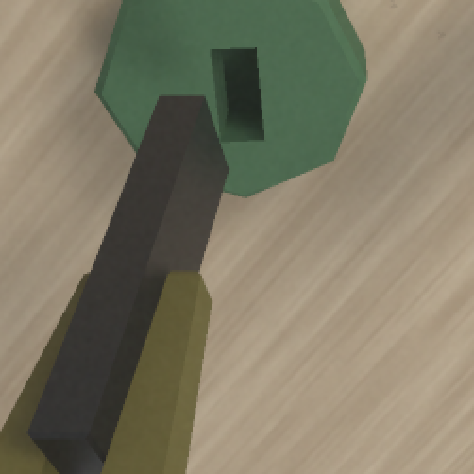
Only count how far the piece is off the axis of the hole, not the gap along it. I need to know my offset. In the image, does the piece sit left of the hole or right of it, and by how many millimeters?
Left of it, 5 mm
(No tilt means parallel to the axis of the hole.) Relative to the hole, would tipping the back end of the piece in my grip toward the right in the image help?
Yes
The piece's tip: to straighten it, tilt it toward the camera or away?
Away, by 21.3°.
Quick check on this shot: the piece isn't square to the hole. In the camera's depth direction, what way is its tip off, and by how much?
Toward the camera, 21.3°
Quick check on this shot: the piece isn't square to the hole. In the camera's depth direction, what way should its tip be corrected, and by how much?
Away from the camera, 21.3°
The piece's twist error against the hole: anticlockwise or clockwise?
The twist error is anticlockwise.
